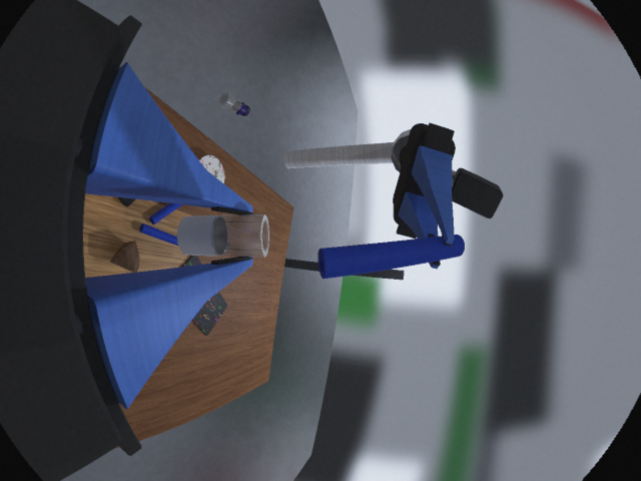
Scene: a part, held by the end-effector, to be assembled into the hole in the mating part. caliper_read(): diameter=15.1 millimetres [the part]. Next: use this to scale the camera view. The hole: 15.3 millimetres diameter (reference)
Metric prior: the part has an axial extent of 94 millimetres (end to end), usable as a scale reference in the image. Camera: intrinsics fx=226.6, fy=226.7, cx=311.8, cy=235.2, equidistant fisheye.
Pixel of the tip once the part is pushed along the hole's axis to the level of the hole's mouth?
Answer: (262, 263)
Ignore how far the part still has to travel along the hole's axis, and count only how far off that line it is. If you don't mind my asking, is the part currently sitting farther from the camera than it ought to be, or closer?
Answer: closer
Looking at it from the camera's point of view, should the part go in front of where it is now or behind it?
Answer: behind
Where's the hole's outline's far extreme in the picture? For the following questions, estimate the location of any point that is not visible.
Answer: (268, 236)
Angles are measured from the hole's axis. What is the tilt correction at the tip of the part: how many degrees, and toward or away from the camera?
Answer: 11° away from the camera
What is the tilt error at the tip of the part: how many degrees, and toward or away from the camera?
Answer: 11° toward the camera
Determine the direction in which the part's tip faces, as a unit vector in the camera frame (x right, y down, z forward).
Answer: [-0.98, 0.08, -0.20]
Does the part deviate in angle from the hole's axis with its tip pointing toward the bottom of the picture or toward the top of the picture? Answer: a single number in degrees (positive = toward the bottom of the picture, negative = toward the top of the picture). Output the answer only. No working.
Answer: 5
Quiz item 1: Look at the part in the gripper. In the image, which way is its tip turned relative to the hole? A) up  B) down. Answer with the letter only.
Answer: B
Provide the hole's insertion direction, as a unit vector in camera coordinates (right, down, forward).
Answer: [-1.00, 0.00, 0.00]
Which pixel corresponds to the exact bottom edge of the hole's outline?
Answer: (265, 250)
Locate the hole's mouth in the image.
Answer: (265, 235)
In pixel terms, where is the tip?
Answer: (321, 263)
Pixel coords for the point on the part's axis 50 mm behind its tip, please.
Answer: (406, 253)
